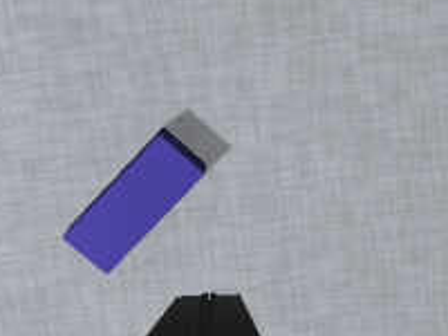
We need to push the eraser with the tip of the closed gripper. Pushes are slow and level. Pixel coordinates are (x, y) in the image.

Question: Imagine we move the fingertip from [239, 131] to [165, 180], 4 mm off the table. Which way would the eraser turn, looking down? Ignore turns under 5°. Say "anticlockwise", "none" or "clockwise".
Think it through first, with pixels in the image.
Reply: In the image, it goes mostly left.
The center of mass is at [135, 200].
The push's line passes through the center of mass.
Pushing left, through the center of mass, slides it with almost no turn.
Answer: none
